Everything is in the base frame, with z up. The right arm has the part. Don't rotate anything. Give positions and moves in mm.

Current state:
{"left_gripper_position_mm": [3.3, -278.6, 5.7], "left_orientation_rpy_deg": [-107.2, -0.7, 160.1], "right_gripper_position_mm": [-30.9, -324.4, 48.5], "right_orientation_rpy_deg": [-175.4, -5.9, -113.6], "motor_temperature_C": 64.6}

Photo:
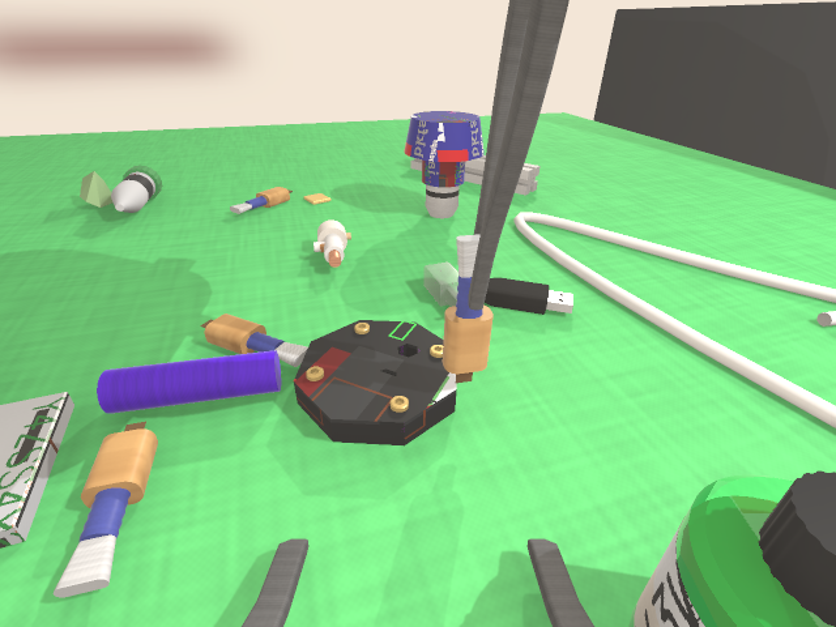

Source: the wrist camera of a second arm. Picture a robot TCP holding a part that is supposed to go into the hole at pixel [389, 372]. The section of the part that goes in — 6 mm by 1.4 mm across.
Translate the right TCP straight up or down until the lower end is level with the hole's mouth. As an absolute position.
[-30.9, -324.4, 45.8]
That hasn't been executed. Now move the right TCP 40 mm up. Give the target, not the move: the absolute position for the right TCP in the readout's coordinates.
[-30.9, -324.4, 88.5]
